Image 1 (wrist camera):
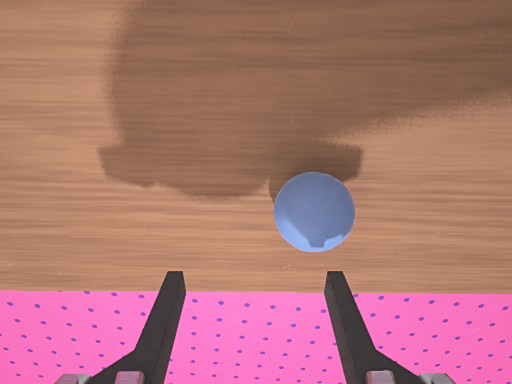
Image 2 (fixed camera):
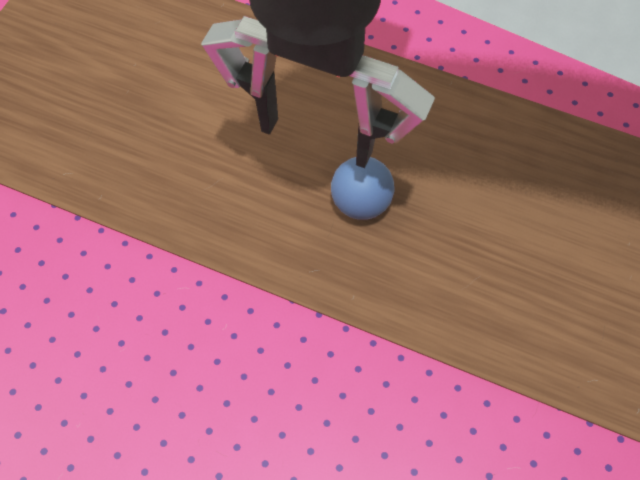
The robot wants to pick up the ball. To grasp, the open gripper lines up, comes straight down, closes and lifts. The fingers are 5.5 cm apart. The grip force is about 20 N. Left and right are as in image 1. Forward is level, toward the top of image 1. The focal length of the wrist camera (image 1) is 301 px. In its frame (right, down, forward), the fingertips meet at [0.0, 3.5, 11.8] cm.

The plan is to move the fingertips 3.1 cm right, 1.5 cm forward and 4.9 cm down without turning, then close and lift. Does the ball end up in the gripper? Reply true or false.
true

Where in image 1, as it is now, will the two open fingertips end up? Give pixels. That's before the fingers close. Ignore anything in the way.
[262, 187] and [370, 187]

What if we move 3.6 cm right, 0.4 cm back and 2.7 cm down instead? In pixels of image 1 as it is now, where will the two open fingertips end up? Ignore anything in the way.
[272, 246] and [388, 246]

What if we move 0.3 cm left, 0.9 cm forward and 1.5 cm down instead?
[182, 239] and [313, 239]

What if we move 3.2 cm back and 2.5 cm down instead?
[201, 289] and [308, 289]
